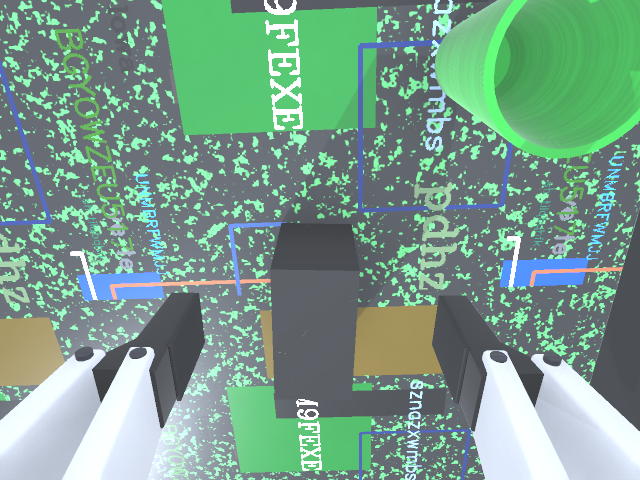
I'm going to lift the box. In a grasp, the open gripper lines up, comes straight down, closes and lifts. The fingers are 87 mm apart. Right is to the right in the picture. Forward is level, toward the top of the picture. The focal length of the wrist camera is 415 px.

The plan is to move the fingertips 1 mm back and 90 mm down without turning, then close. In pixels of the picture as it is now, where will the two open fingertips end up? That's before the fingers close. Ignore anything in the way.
[244, 229] and [396, 230]

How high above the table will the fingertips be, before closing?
37 mm

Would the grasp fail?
Yes.
